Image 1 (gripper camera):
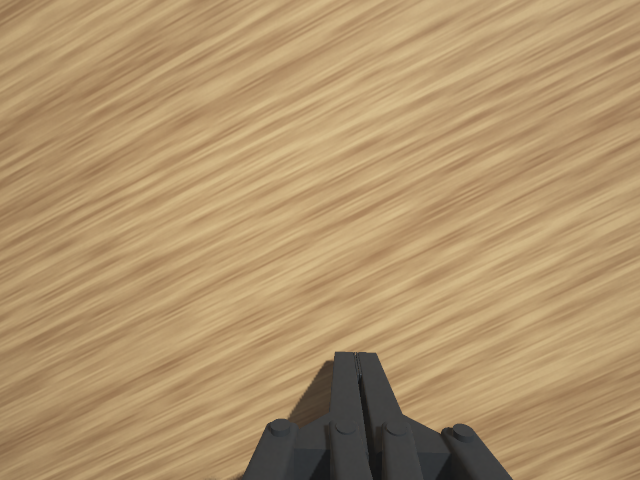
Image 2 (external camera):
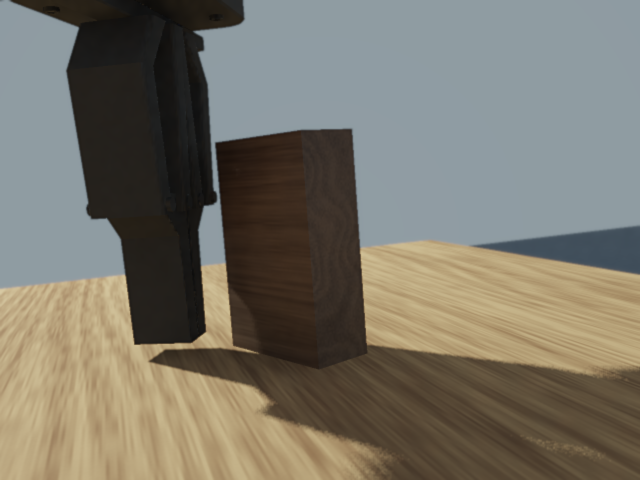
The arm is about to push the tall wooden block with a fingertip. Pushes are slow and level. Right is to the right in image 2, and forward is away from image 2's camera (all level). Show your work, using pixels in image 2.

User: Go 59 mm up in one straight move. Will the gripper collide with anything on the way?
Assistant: Path of the gripper's tip: [171, 338] to [154, 170]
Height above the table: 5 mm to 64 mm
Nothing is in the way.
Answer: No.
